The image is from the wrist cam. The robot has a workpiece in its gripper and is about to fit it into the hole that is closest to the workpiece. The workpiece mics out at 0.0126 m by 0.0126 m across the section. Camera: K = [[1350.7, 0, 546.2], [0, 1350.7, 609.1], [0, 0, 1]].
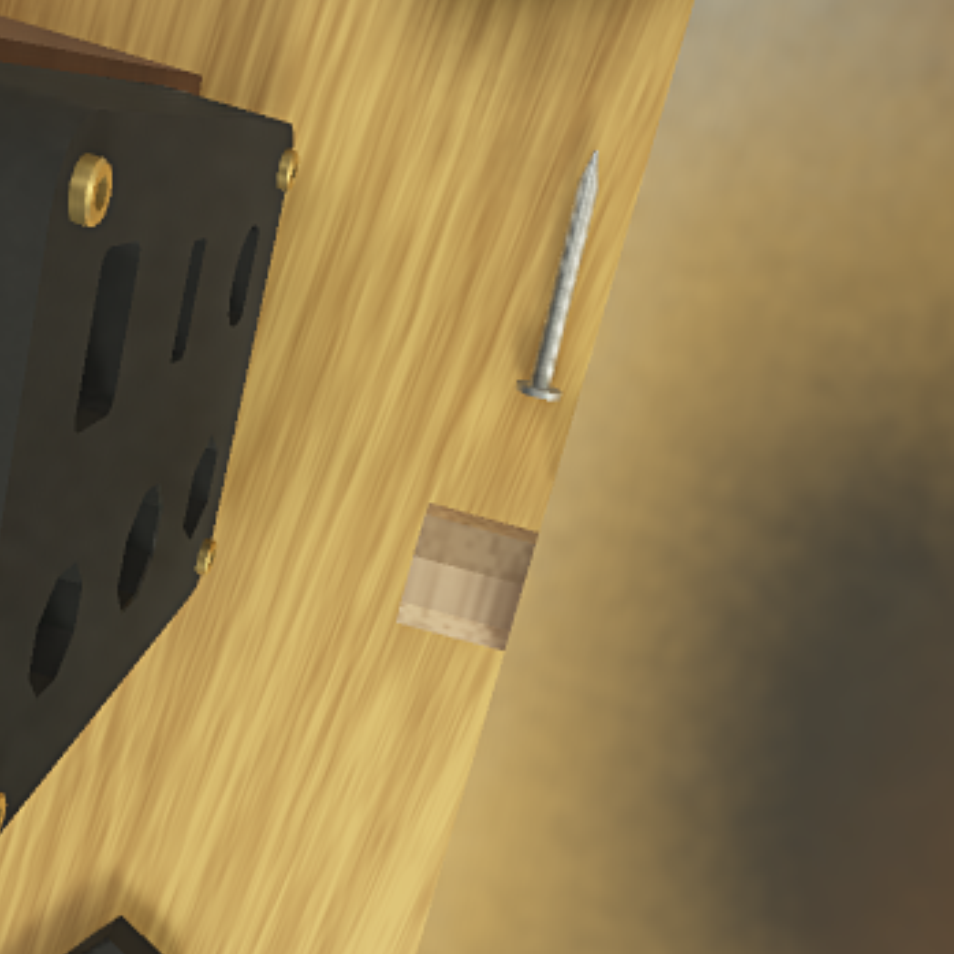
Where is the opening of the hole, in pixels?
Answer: (141, 547)
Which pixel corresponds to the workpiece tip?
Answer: (412, 562)
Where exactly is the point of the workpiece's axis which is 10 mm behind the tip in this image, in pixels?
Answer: (501, 586)
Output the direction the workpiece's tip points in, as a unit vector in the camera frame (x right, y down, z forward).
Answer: [-0.96, -0.26, -0.08]
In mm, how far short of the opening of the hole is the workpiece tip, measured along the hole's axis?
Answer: 28.7 mm
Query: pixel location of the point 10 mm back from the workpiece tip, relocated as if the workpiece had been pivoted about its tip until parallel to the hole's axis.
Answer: (501, 586)
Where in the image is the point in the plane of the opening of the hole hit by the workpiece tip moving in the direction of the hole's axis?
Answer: (153, 491)
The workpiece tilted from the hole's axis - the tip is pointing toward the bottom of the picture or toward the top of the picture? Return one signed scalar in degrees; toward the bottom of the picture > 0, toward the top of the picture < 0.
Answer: 0
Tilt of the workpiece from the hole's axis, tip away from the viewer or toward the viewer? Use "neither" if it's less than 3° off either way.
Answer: neither
